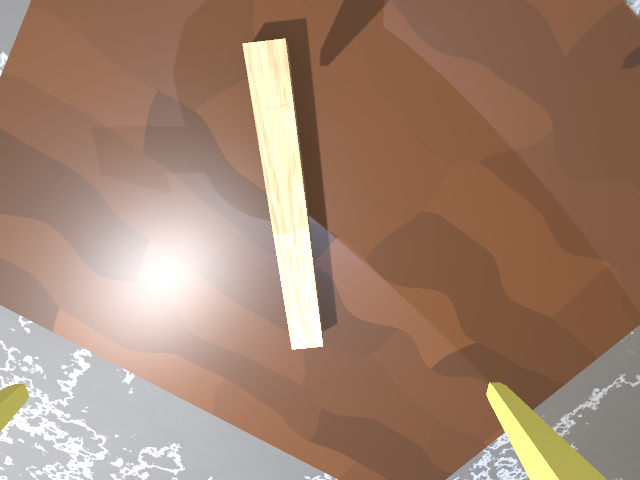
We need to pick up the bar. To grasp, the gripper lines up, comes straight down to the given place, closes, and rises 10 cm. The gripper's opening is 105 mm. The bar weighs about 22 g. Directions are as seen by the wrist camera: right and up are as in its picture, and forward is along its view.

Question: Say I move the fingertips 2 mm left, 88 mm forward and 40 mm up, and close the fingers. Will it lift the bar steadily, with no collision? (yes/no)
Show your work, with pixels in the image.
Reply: Open fingertips: (176, 226) and (398, 227)
Their height above the table: 18 mm
Way in: clear.
Between the pads: nothing. They close 4 mm short of it.
Answer: no

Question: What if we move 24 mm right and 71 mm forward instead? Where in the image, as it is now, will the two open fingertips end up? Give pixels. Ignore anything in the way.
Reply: (219, 319) and (465, 319)

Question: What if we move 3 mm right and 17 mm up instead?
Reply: (41, 316) and (501, 316)
